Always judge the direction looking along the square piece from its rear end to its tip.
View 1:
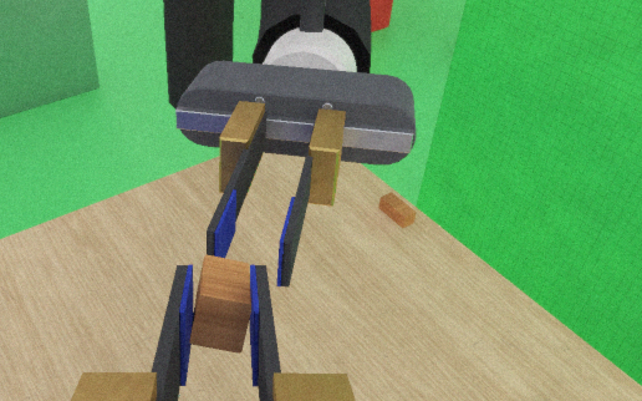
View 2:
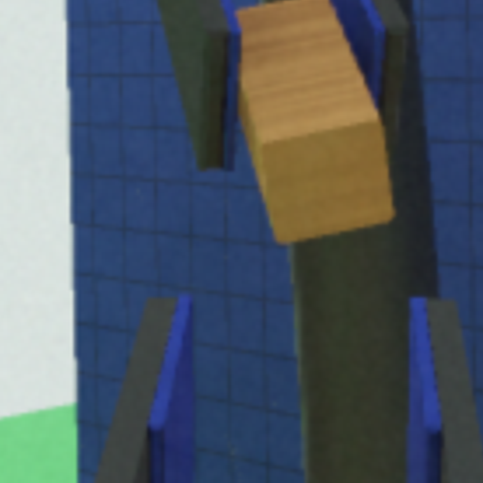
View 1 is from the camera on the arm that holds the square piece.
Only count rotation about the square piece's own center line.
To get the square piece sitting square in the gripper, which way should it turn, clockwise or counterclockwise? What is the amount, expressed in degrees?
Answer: 11° counterclockwise
